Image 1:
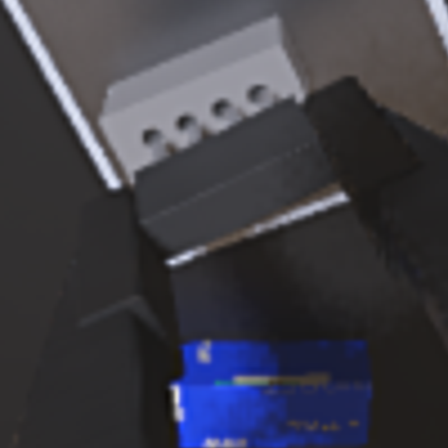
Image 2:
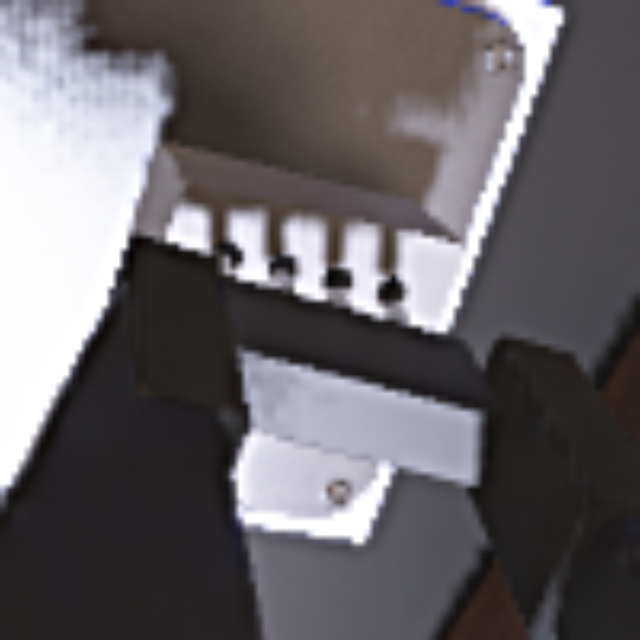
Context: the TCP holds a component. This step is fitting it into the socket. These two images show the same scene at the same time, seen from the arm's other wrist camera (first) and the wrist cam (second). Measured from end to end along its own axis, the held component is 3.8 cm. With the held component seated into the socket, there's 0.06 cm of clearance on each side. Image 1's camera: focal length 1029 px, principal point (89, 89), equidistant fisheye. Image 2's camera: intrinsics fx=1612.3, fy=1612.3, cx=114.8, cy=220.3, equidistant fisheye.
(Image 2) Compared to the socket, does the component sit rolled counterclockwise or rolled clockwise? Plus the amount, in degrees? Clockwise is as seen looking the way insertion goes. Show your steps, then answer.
Across its leading end, its midline runs from (209, 262) to (404, 316)
Matched to the socket, that would run from (209, 262) to (404, 316)
So it's rolled about 0°
Final answer: 0°

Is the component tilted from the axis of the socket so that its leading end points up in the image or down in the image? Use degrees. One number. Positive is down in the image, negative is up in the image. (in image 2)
+2

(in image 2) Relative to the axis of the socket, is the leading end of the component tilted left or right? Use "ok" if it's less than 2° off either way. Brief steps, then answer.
Leading end at (308, 289)
30 mm back along its center line: (341, 388)
If it were straight, that would be at (386, 394)
The difference has a component of 44.7 px left
At about 8.5 px/mm, that's 44.7 / 8.5 = 5.3 mm
Its rear end leans asin(5.3 / 30) = 10° that way, so its leading end points right
Final answer: right

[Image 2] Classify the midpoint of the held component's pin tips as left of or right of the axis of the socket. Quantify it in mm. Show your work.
Leading end at (308, 289), socket at (312, 275)
Gap along the axis ≈ 4.8 mm
Pushed straight in, it lands at (297, 275)
Its miss has a component of 14.4 px left
Scale that way ≈ 7.31 px/mm
Offset = 14.4 / 7.31 = 2.0 mm
Final answer: 2.0 mm left
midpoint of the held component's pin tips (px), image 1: (212, 123)
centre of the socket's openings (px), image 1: (205, 117)
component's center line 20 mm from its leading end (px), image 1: (225, 162)
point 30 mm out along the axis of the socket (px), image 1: (198, 191)
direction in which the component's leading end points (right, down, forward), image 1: [-0.01, -0.32, 0.95]
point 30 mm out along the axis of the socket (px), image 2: (389, 375)
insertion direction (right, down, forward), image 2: [-0.19, -0.35, 0.92]
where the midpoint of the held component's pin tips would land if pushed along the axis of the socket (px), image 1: (213, 112)

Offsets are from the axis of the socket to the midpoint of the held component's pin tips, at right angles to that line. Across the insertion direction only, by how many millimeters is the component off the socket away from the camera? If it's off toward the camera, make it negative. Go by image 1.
-1.3 mm

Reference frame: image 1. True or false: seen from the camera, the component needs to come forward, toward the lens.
False

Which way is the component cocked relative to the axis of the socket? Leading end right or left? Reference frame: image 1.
left

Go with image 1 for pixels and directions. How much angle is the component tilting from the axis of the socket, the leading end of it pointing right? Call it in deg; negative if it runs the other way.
-9
